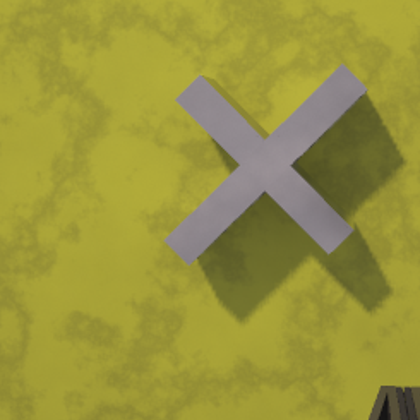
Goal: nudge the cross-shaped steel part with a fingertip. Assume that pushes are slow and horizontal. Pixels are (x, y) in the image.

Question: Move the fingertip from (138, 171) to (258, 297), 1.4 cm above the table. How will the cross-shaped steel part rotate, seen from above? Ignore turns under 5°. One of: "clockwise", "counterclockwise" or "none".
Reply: counterclockwise
